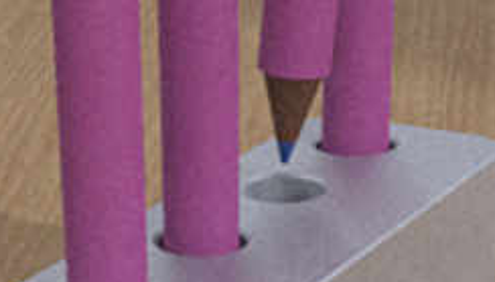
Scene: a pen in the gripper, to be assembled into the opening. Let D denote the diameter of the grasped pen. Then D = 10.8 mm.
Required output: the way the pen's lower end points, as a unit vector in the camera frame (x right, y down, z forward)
[-0.04, 0.88, 0.48]

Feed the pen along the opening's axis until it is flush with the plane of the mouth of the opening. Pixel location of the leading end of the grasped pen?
[284, 184]

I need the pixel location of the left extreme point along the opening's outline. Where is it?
[240, 188]

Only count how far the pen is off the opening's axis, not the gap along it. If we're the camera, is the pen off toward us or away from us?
away from us

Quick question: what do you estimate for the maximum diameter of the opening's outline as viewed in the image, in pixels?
85 px

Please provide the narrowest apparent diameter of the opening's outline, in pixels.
28 px

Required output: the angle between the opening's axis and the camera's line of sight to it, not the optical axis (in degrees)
71 degrees

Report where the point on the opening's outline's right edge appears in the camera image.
[326, 187]

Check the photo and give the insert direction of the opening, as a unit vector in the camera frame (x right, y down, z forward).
[0.05, 0.87, 0.48]

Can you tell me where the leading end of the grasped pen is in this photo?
[284, 162]

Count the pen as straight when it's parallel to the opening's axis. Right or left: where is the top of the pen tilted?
right

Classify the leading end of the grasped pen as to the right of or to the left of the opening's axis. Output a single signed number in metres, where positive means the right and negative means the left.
0.0001
